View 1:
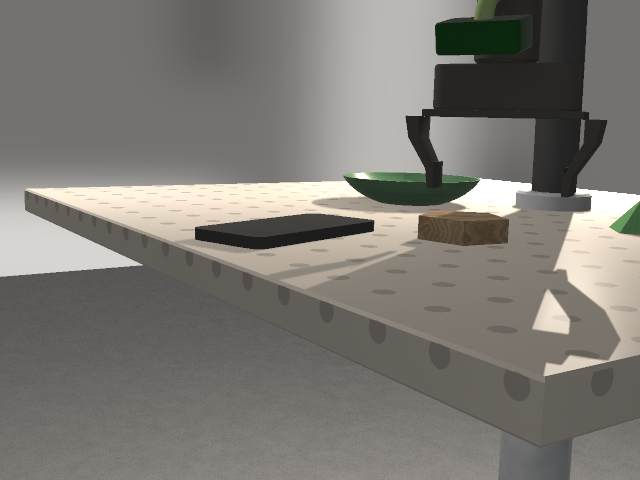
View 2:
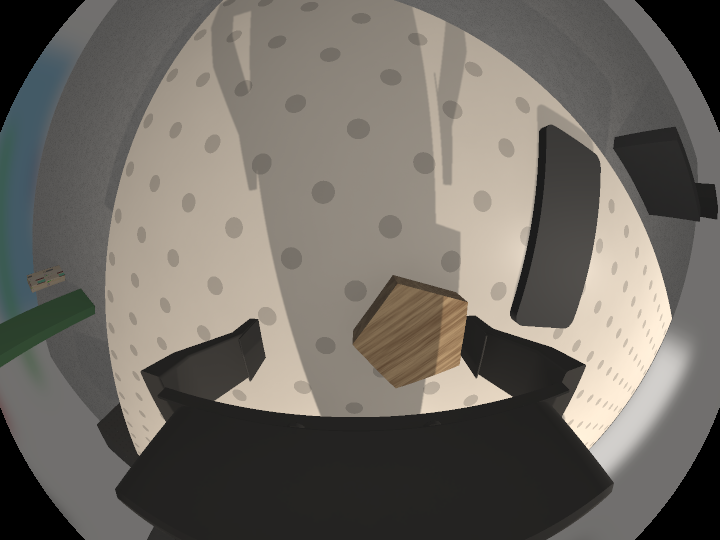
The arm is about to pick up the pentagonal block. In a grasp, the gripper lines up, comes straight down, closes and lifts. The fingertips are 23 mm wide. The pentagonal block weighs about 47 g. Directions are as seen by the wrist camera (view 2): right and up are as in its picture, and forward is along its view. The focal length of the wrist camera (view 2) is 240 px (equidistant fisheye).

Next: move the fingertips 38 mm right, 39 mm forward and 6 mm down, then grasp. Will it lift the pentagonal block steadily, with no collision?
Yes.

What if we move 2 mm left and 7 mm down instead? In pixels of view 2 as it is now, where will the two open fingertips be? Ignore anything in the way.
[259, 350] and [458, 348]

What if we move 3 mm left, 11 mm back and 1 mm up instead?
[247, 341] and [466, 339]

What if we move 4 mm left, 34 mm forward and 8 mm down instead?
[276, 335] and [435, 334]

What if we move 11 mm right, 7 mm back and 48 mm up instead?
[273, 245] and [489, 243]
